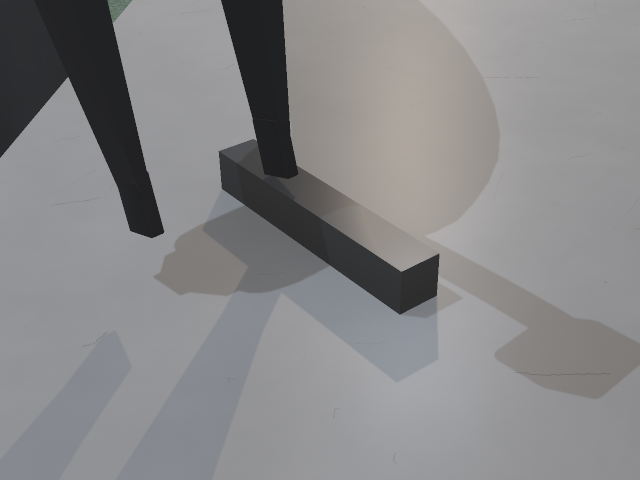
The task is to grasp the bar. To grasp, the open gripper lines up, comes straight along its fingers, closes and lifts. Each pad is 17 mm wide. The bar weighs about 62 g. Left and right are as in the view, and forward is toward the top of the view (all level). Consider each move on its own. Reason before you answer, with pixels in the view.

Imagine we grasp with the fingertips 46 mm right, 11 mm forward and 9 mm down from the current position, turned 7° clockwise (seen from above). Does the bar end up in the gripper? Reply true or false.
Open fingertips: (254, 227) and (374, 184)
Their height above the table: 17 mm
Way in: clear.
The fingers overlap it by 8 mm from their tips.
Width at the pads: 22 mm
Once gripped, the pads press on it head-on.
Weight: about 62 g
Center of mass: (319, 217)
The pads can hold that.
Answer: true

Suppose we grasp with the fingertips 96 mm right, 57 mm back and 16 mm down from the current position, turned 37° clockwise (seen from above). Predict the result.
Open fingertips: (355, 305) and (518, 296)
Their height above the table: 10 mm
Way in: clear.
The fingers overlap it by 15 mm from their tips.
They meet a corner or a slope.
That's too steep for friction to hold.
Answer: It slips out as the fingers close.

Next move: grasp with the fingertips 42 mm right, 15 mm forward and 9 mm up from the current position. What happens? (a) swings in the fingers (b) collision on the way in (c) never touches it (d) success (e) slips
Open fingertips: (250, 192) and (361, 144)
Their height above the table: 35 mm
Way in: clear.
Between the pads: nothing. They close 11 mm short of it.
Answer: c
